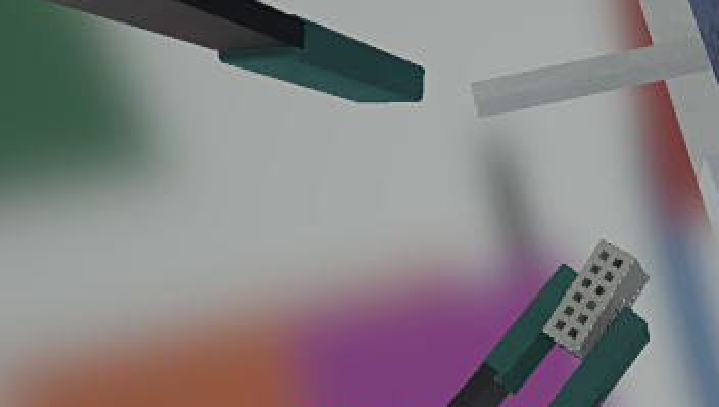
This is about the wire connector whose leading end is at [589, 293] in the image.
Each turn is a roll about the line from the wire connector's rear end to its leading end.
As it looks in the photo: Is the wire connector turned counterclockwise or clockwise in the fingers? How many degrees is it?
4.6° counterclockwise
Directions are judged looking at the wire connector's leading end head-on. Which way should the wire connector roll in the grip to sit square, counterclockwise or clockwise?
clockwise
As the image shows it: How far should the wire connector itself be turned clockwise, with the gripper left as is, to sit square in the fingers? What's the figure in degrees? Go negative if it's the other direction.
4.6
